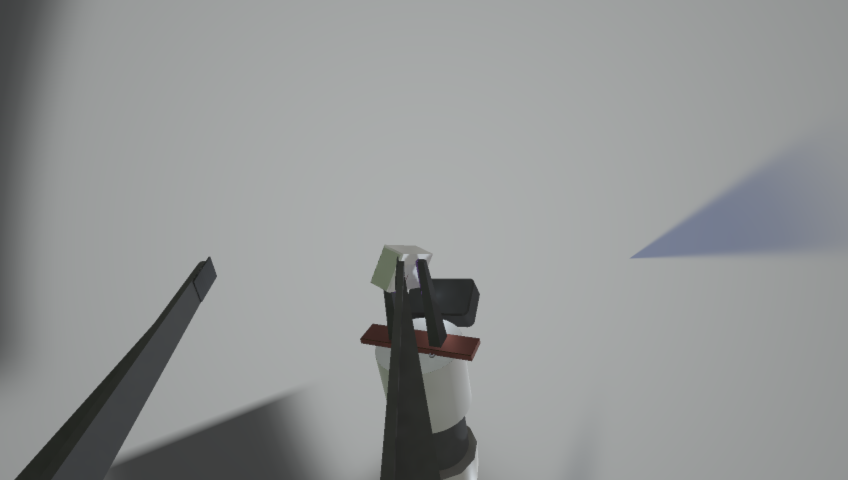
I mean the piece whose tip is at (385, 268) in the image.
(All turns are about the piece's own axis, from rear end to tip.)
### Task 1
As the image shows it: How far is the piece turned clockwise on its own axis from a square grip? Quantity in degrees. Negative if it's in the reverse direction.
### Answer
21
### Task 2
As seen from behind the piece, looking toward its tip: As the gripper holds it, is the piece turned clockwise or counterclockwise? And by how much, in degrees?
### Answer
21 degrees counterclockwise
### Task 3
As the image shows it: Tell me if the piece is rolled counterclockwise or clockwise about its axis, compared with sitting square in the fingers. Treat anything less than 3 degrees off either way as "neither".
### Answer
clockwise
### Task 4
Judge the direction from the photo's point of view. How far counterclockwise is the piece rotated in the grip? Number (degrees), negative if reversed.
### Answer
-21
